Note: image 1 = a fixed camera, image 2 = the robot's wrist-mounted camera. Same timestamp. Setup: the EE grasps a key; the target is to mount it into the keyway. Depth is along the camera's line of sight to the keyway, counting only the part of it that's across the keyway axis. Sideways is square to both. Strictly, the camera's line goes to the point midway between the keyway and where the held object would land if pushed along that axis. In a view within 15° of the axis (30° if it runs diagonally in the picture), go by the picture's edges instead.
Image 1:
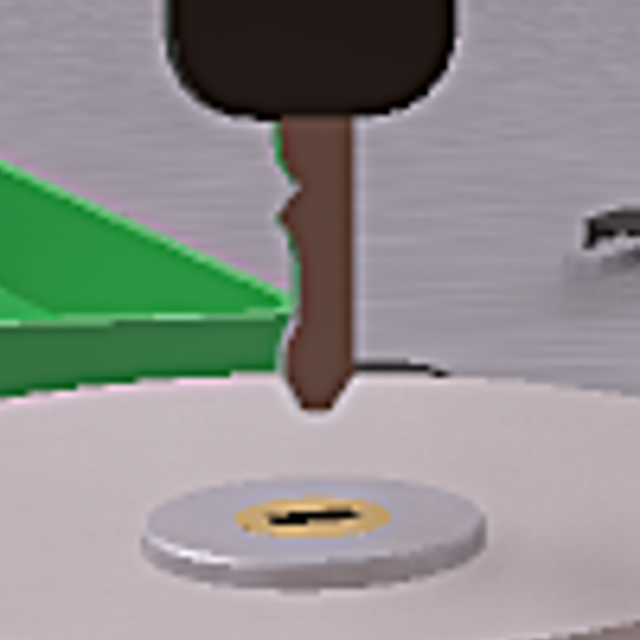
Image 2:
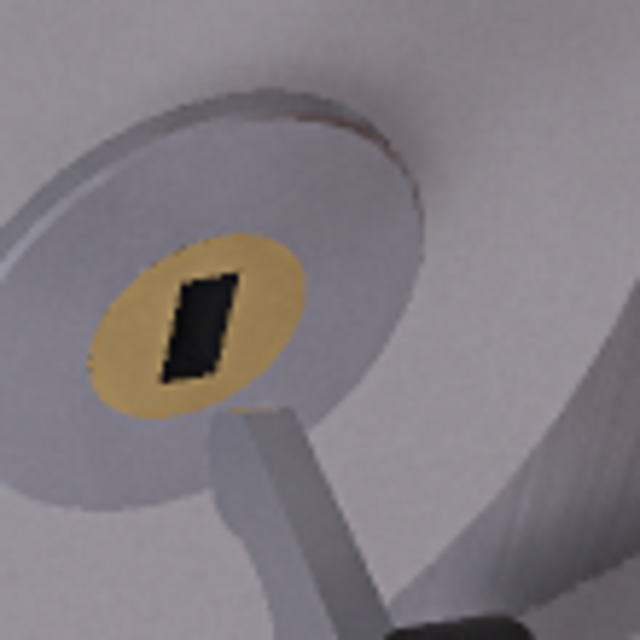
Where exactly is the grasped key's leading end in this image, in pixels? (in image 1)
(313, 411)

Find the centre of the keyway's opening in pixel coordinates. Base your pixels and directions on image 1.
(312, 517)

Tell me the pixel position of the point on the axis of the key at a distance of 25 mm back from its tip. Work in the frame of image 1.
(310, 79)

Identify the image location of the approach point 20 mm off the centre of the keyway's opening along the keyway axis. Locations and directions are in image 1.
(309, 260)

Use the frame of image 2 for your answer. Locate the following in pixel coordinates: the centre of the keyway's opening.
(199, 328)

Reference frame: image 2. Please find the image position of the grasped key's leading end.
(235, 422)

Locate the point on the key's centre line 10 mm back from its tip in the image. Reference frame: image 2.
(292, 555)

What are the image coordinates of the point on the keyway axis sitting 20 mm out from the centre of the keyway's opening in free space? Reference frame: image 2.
(354, 586)

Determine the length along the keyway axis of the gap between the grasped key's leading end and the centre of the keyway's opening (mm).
8 mm

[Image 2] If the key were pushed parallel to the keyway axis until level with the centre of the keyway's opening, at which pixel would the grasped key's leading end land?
(178, 325)

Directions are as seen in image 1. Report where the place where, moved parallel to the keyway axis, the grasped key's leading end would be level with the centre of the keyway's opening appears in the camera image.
(314, 513)

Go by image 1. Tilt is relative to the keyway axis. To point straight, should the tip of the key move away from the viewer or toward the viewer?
away

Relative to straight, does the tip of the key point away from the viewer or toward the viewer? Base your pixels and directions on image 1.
toward

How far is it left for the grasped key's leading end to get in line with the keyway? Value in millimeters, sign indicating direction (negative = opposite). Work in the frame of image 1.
0

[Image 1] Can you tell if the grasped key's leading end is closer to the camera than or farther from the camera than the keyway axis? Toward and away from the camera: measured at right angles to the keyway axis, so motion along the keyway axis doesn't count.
farther

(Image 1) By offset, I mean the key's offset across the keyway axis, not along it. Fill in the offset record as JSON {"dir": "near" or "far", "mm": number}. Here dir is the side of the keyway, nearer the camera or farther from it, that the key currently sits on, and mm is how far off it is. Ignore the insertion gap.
{"dir": "far", "mm": 1}
